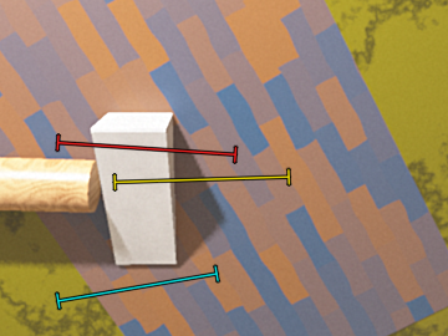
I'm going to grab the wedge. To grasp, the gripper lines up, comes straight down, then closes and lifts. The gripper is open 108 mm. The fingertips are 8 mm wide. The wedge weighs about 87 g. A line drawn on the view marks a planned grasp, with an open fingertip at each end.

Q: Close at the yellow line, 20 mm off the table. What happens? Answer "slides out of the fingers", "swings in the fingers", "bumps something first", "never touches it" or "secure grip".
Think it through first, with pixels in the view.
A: Open fingertips: (114, 182) and (288, 176)
Way in: a finger hits the wedge at (108, 181).
Answer: bumps something first
